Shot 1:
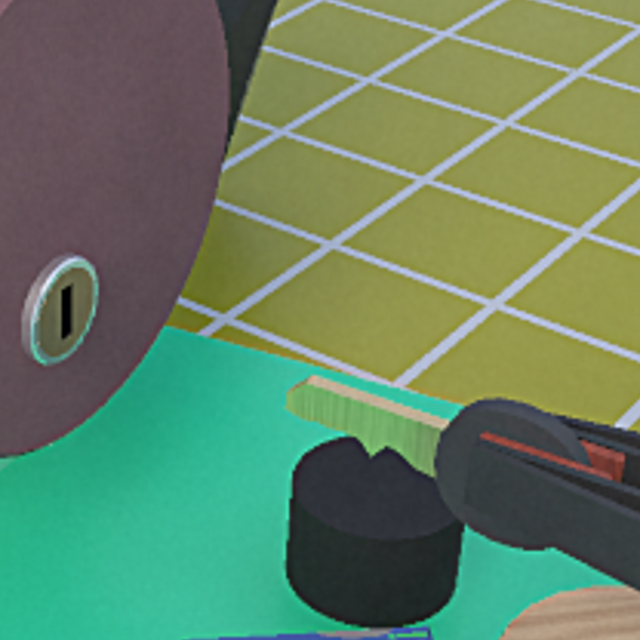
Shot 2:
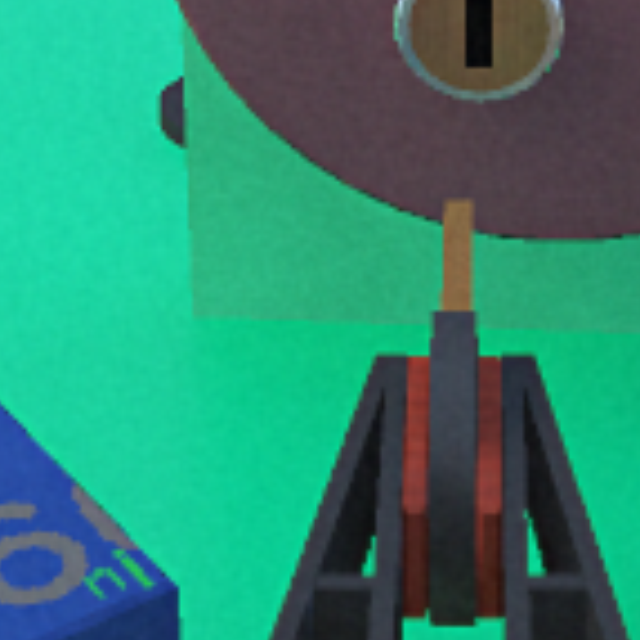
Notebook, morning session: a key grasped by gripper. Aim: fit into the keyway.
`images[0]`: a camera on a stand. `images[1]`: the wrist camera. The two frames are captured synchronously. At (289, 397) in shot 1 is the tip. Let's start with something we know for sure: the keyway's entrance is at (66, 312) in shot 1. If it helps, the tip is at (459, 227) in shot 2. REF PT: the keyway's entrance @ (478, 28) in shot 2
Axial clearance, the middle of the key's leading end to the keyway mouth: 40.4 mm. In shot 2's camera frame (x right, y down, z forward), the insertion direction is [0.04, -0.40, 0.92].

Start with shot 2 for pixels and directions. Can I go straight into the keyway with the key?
Not yet. Tilt the key's back end 2 deg left, pivoting on its tip. Then push it straight in.
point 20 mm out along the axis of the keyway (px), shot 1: (173, 352)
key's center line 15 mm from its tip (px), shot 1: (382, 429)
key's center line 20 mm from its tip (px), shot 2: (456, 354)
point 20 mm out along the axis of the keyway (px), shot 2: (470, 118)
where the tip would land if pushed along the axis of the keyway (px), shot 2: (478, 28)
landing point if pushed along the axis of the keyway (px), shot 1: (66, 312)
